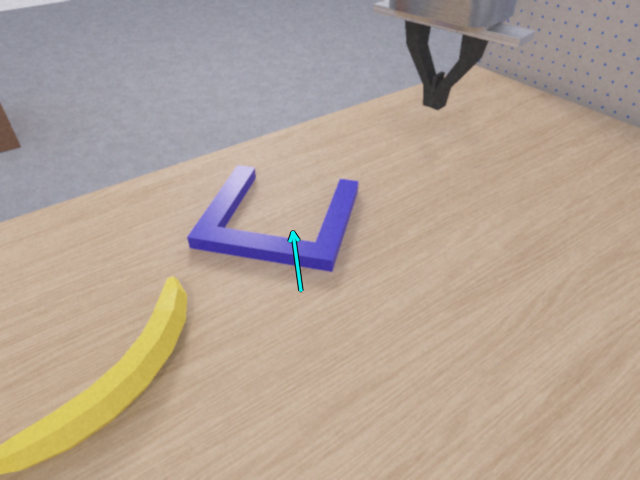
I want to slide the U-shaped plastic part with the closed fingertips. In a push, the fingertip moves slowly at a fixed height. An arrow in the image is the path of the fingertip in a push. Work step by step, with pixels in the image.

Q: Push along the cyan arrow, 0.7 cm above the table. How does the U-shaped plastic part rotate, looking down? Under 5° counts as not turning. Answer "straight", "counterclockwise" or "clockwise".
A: Center of mass: (274, 221)
Path: (300, 290) to (293, 232)
Looking along the push, its line passes 1.7 cm right of the center of mass.
Pushing on the right turns it counterclockwise.
Answer: counterclockwise
